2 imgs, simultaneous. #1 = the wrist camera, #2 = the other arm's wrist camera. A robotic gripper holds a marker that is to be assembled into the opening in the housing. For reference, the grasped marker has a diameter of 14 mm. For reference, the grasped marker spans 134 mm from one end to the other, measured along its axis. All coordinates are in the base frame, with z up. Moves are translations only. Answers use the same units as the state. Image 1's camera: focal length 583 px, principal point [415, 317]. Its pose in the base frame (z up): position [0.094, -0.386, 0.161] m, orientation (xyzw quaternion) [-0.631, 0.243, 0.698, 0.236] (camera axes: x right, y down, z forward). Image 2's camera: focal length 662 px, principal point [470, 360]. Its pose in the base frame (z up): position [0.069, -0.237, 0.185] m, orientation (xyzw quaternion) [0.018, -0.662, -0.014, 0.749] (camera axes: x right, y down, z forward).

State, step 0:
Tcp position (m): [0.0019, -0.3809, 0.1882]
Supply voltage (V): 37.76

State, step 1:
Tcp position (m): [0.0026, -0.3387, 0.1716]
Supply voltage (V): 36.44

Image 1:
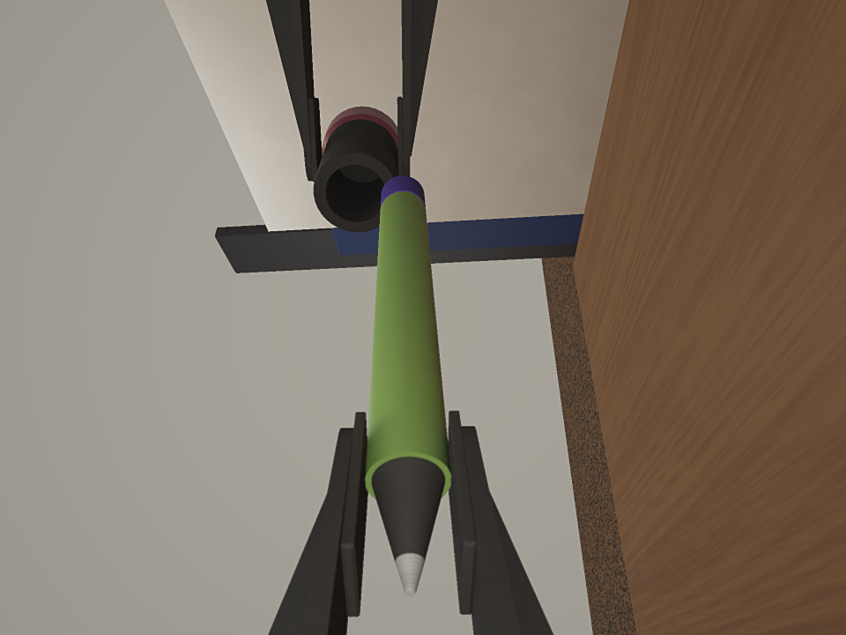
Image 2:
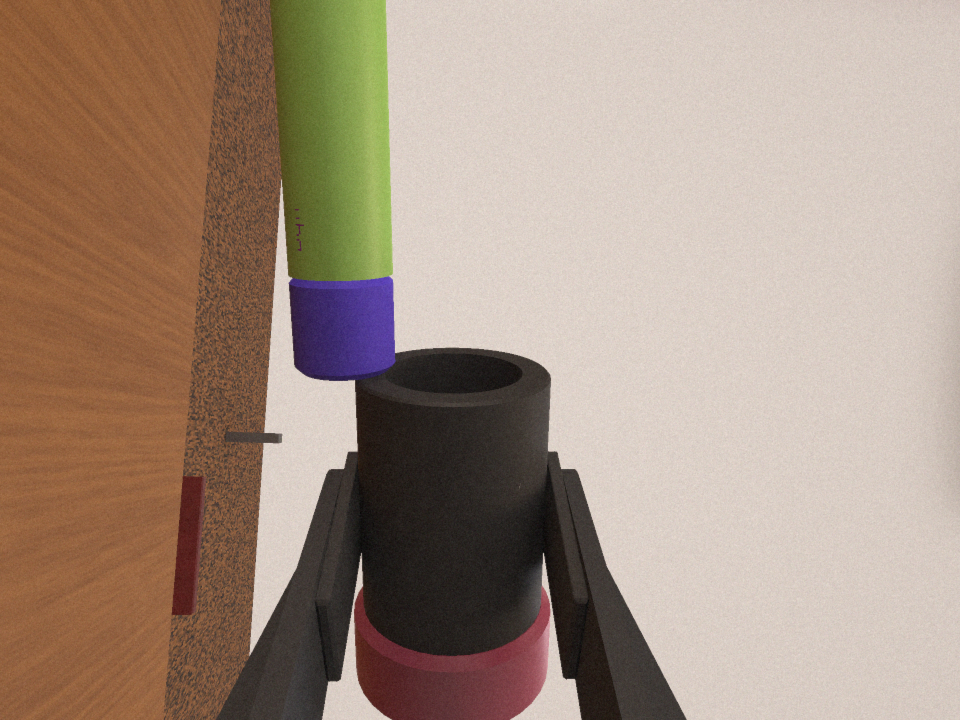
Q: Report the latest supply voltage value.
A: 36.44 V
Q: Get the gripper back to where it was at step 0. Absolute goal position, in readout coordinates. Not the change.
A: [0.0019, -0.3809, 0.1882]
